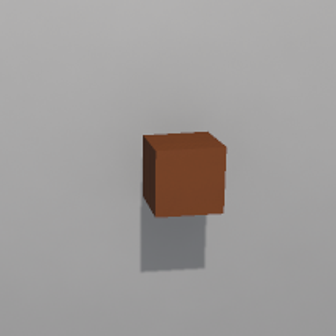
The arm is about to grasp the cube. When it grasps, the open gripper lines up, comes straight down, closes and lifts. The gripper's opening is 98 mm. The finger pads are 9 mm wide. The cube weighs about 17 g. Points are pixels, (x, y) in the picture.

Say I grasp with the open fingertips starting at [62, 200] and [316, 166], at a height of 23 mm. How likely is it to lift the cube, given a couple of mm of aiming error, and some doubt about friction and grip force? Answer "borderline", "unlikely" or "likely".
likely
